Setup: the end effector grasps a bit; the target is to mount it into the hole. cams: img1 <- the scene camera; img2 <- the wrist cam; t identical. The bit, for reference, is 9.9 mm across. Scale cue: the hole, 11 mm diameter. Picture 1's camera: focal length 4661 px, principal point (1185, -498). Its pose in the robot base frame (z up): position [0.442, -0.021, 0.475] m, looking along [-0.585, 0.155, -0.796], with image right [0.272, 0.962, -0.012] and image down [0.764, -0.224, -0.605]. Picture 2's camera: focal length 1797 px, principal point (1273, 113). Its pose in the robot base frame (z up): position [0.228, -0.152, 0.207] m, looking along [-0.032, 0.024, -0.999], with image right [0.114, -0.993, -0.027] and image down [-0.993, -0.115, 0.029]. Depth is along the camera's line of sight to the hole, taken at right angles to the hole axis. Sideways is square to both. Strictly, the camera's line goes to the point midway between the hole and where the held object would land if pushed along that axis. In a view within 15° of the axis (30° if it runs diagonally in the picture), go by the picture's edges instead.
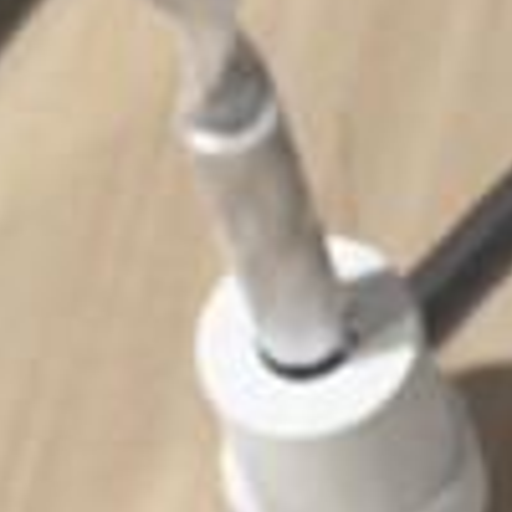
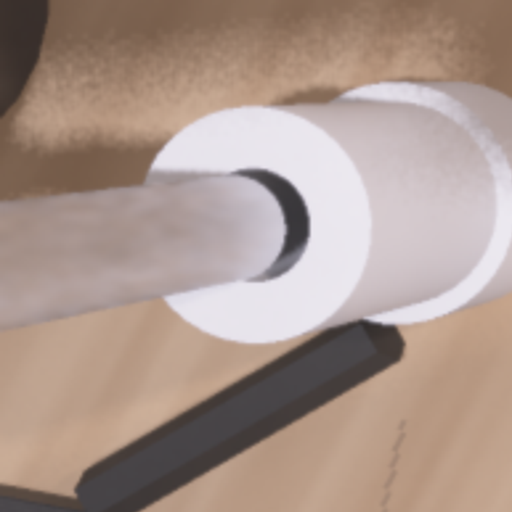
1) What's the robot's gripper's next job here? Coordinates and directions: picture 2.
It's lined up and straight, so guide it straight in.
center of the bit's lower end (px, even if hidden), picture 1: (304, 325)
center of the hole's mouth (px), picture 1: (307, 335)
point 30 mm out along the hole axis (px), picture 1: (258, 194)
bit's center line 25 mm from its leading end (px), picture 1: (262, 206)
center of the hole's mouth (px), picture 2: (253, 225)
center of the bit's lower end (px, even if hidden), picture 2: (238, 227)
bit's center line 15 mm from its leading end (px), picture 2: (132, 244)
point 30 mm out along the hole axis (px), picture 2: (26, 260)
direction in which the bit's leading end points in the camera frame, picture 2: [0.03, -0.04, 1.00]
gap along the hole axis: 2.4 mm
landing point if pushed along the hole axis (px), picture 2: (253, 224)
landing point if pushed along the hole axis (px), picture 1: (307, 335)

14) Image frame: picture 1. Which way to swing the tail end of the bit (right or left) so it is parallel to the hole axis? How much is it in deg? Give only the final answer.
0°
